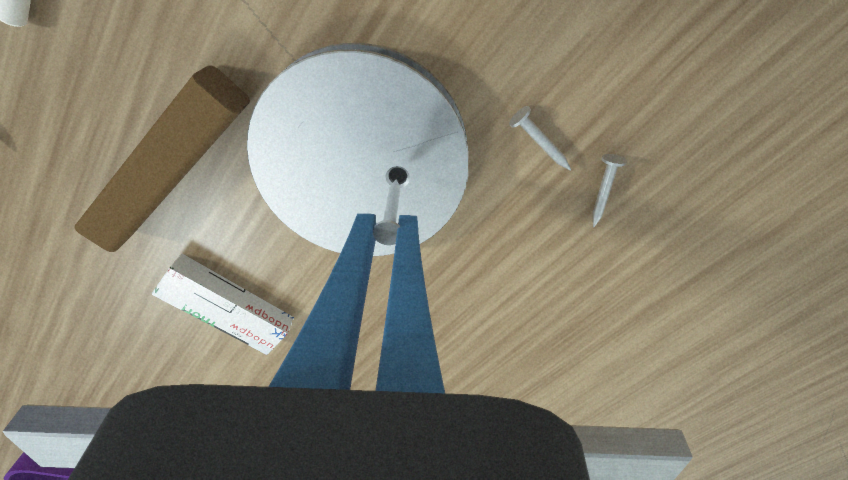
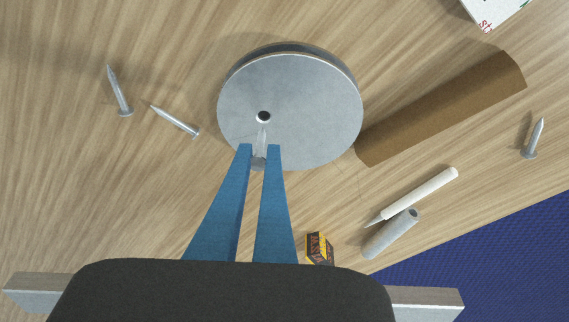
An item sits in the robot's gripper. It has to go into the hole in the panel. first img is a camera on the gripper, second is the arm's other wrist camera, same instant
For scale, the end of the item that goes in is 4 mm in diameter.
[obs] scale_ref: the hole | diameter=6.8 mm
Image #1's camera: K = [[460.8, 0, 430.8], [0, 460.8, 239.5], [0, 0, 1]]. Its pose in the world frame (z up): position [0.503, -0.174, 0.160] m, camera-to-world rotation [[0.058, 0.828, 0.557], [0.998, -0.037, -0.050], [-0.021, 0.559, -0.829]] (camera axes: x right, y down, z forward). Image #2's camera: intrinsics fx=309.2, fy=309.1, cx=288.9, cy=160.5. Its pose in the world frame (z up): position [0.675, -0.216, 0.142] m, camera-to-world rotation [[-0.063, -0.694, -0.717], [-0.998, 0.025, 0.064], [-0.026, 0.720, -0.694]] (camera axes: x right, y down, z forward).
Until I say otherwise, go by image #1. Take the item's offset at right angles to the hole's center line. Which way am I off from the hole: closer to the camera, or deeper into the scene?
Closer to the camera.

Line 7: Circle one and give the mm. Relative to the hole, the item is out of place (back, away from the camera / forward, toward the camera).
Forward, toward the camera, 1.9 mm

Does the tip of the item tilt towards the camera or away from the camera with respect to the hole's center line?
Towards

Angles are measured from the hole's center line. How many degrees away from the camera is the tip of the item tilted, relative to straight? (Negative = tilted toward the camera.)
-5.7°

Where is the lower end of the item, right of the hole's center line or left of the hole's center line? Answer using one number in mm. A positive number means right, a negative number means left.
-0.3

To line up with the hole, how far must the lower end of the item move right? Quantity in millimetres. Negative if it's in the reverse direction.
+0.3

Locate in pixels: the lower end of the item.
(396, 180)

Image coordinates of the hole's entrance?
(397, 177)

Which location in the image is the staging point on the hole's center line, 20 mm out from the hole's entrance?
(392, 205)

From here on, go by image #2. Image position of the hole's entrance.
(263, 117)

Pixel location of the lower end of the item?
(262, 127)

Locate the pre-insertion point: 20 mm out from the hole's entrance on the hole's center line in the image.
(260, 142)

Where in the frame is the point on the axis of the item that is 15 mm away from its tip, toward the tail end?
(260, 144)

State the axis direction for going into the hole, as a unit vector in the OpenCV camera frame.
[0.03, -0.72, 0.69]

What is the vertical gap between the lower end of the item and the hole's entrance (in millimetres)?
6.1

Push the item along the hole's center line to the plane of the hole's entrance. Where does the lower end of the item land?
(263, 119)

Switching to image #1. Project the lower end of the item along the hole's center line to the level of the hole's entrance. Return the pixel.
(397, 172)

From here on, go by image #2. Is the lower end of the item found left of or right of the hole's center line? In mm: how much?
0.3 mm right
